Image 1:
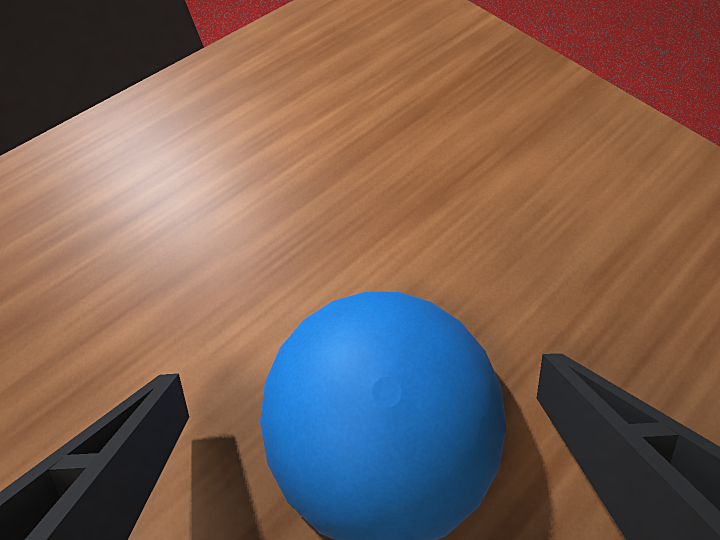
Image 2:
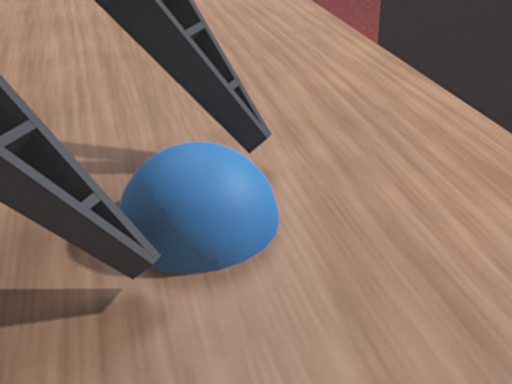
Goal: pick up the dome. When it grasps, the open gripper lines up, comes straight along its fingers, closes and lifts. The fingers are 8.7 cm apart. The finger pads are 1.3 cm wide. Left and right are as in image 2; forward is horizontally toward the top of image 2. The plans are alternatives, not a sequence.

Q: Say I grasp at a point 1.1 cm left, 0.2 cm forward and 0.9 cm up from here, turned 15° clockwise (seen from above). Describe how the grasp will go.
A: It slips out of the fingers as they lift.

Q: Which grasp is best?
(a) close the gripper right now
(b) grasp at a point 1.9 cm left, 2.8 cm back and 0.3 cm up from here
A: (a)

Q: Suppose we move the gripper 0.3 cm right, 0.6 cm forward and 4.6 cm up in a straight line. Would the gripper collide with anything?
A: No

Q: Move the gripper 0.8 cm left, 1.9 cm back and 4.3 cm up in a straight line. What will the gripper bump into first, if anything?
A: Nothing
